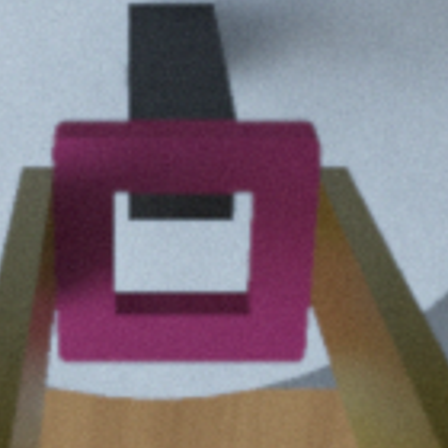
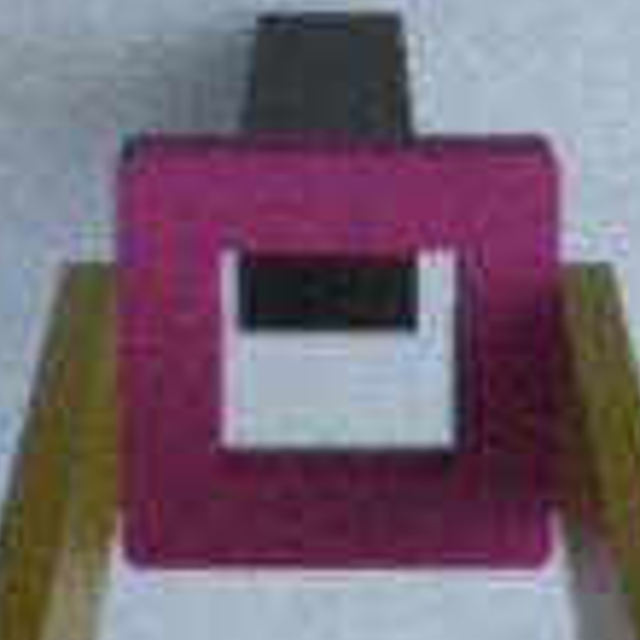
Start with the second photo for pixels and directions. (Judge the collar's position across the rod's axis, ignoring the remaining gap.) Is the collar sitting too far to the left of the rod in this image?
No
